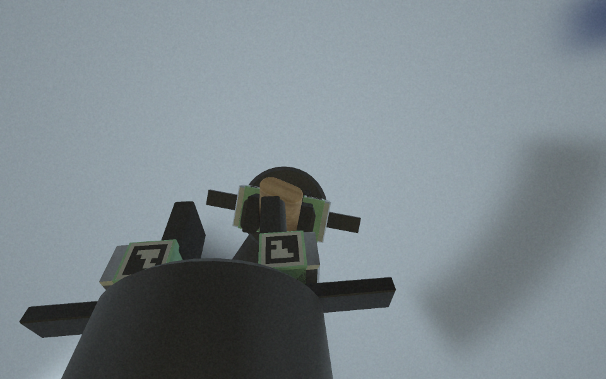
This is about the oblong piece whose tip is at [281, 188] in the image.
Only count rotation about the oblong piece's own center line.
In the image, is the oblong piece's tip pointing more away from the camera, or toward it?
Toward
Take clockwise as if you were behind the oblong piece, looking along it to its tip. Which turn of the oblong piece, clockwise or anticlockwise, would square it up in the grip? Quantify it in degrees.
16° clockwise
